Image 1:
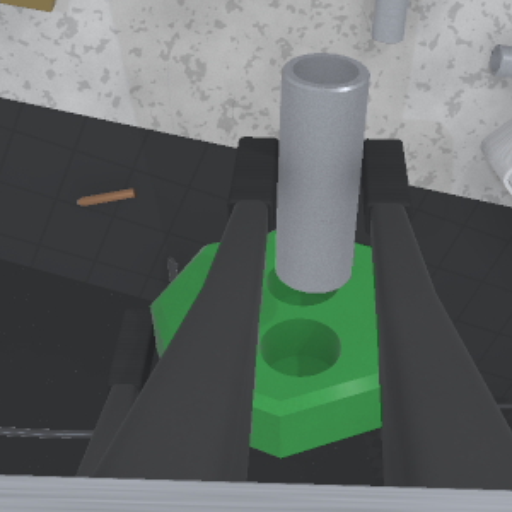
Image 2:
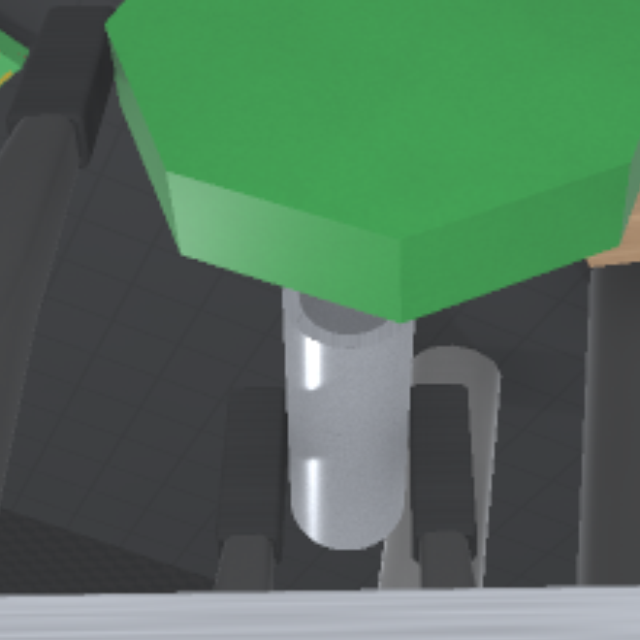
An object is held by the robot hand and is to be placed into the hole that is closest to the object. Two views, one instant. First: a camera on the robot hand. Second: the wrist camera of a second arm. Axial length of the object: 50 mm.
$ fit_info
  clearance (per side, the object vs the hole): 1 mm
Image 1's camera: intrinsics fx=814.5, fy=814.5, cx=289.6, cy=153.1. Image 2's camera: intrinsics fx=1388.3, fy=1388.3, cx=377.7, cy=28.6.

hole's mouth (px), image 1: [300, 346]
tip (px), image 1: [313, 267]
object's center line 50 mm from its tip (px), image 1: [325, 71]
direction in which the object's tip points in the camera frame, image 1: [-0.04, 0.86, 0.51]
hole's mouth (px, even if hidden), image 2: [365, 204]
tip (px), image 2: [349, 293]
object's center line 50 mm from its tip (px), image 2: [347, 498]
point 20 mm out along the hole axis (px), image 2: [370, 309]
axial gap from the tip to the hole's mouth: 21 mm
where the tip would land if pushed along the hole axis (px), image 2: [342, 183]
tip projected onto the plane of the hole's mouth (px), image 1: [312, 336]

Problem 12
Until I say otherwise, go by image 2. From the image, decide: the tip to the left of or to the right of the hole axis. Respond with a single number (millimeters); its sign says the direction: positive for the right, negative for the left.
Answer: -3

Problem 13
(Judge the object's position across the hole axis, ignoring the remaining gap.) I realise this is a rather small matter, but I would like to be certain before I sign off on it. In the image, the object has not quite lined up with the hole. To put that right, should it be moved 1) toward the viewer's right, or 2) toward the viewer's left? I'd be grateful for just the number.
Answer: 1

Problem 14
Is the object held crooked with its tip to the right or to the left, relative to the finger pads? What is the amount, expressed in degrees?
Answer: right, 2°

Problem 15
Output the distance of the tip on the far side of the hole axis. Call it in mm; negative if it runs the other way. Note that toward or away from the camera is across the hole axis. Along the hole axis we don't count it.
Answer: 4

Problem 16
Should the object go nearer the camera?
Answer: Yes

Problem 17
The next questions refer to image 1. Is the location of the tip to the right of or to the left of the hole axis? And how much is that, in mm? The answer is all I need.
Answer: right, 3 mm

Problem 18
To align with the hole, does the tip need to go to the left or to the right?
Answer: left
